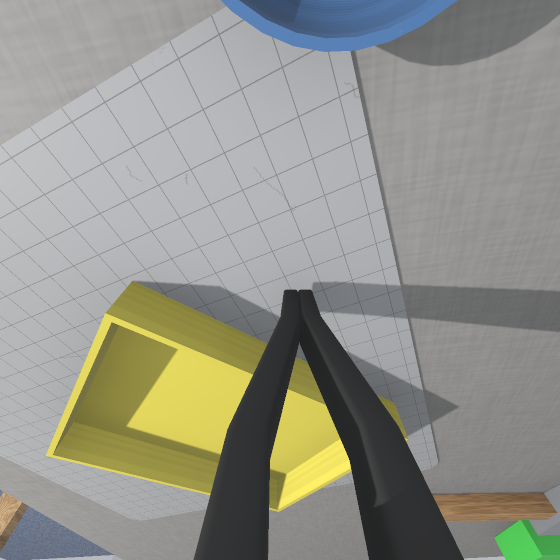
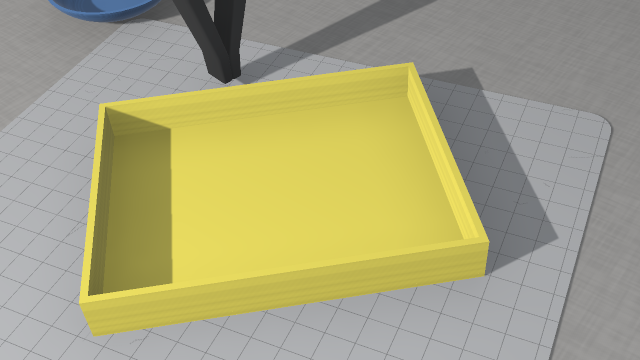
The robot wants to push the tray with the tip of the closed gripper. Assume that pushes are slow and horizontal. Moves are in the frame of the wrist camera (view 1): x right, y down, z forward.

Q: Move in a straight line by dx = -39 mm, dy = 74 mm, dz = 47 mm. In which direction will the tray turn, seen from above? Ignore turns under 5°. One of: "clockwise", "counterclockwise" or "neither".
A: neither

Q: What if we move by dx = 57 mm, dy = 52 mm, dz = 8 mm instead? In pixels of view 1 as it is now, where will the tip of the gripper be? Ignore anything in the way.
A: [395, 393]

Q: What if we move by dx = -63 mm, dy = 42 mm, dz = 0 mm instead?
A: [182, 381]

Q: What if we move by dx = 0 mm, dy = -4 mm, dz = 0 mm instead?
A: [297, 297]
